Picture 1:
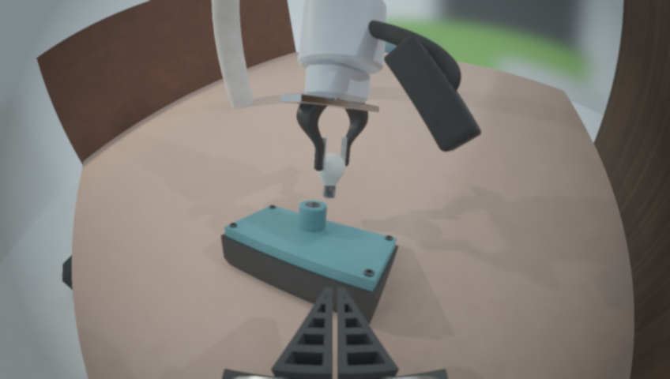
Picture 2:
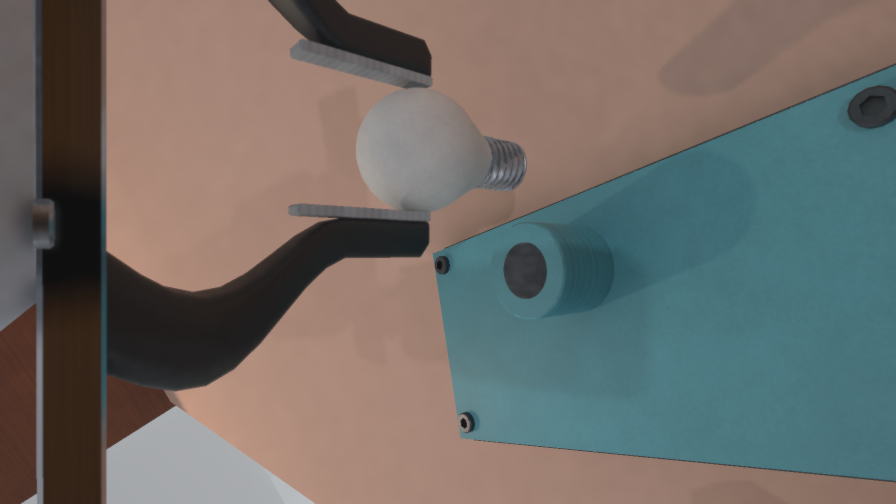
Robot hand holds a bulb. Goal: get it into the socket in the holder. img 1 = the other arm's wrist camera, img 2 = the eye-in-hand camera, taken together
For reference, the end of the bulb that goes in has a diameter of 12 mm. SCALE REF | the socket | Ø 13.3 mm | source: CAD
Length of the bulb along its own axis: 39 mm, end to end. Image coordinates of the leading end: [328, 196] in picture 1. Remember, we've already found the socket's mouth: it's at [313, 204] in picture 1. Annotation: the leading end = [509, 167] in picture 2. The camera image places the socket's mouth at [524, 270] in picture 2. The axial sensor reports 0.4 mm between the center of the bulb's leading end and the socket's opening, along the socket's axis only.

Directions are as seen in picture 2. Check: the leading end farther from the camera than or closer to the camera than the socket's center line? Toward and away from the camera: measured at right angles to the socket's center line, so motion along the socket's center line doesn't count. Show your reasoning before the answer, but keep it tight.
Picture 2: leading end at [509, 167], socket at [524, 270]
Picture 1: leading end at [328, 196], socket at [313, 204]
Let g be the gap along the axis, d the offset away from picture 2's camera, and s the offset downward in picture 2
s ≈ -24.0 mm
In picture 2 it looks 2.3 mm out along the axis: 0.66 g + 0.74 d + 0.12 s = 2.3
In picture 1 it looks 7.8 mm out along the axis: 0.93 g + 0.27 d - 0.23 s = 7.8
Solving: g = 0.6 mm, d = 6.5 mm
Answer: farther
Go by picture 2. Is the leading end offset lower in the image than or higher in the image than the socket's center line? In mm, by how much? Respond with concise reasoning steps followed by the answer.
Leading end at [509, 167], socket at [524, 270]
Gap along the axis ≈ 0.4 mm
Pushed straight in, it lands at [510, 167]
Its miss has a component of 102.0 px up in the image
Scale that way ≈ 4.25 px/mm
Offset = 102.0 / 4.25 = 24.0 mm
Answer: 24.0 mm higher
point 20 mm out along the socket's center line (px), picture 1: [314, 180]
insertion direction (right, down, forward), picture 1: [-0.08, 0.95, 0.29]
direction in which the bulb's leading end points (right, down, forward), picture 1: [-0.08, 0.95, 0.29]
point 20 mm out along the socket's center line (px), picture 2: [458, 273]
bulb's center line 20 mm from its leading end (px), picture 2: [444, 156]
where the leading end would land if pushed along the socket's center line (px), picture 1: [328, 197]
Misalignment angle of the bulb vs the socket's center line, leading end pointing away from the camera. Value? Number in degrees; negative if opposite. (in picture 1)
0
